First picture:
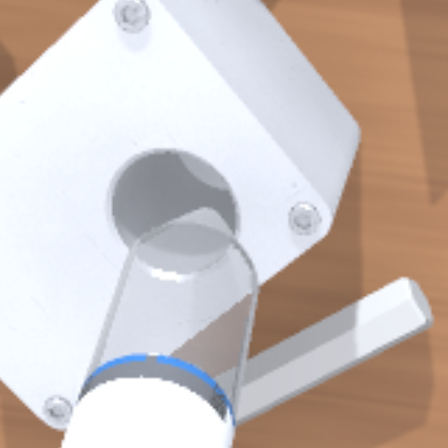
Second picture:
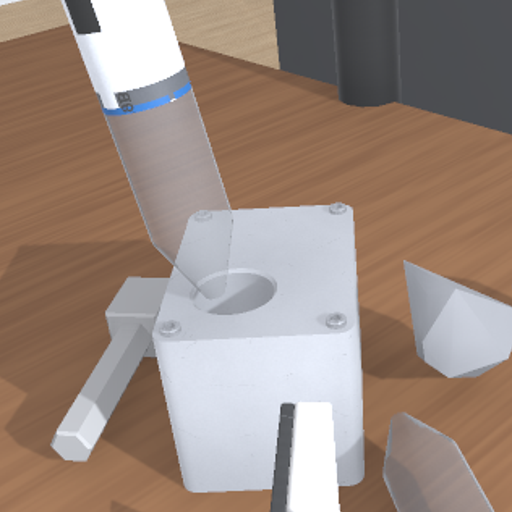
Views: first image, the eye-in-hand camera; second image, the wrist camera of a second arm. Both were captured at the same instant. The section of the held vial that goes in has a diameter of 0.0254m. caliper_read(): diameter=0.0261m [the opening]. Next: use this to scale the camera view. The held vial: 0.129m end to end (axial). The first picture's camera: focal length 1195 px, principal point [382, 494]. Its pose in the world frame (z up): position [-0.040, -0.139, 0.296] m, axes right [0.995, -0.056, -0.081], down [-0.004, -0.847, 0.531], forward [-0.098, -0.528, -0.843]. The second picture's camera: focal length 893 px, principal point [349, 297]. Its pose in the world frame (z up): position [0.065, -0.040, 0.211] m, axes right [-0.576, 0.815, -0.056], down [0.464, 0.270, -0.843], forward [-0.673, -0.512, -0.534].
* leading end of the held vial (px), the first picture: [207, 221]
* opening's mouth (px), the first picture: [172, 216]
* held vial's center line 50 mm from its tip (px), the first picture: [169, 366]
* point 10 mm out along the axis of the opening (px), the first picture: [161, 233]
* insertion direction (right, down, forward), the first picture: [0.08, -0.53, 0.84]
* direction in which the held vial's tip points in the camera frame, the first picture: [0.02, -0.67, 0.74]
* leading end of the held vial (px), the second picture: [215, 294]
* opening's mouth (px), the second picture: [233, 290]
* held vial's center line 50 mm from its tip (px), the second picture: [163, 145]
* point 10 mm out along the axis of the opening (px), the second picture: [229, 263]
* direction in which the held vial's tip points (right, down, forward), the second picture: [0.22, 0.85, 0.47]
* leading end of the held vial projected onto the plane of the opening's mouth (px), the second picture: [216, 301]
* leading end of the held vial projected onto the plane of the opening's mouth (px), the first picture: [209, 217]
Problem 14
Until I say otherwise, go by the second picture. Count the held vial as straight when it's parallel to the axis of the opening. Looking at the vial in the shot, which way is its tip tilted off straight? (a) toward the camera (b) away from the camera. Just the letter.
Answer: a
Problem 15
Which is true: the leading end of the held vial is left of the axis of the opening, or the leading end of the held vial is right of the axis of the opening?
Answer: left
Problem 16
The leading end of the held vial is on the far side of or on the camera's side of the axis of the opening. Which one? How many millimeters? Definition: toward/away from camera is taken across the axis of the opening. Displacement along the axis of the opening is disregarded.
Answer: camera's side, 5 mm
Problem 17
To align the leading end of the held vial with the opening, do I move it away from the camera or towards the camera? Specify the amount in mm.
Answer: away, 5 mm
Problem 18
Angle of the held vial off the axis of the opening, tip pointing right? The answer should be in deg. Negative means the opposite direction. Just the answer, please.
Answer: 9
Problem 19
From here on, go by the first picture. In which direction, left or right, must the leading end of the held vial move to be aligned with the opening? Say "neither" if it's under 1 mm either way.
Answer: left
